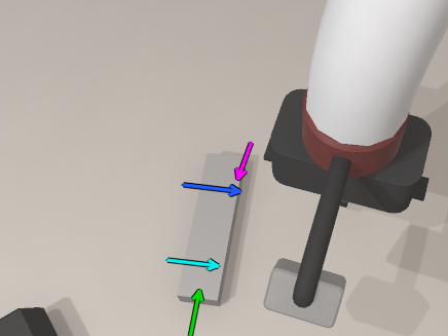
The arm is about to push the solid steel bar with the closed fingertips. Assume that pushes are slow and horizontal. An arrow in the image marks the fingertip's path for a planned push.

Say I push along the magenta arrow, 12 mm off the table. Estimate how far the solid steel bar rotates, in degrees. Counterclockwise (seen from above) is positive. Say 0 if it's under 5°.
0
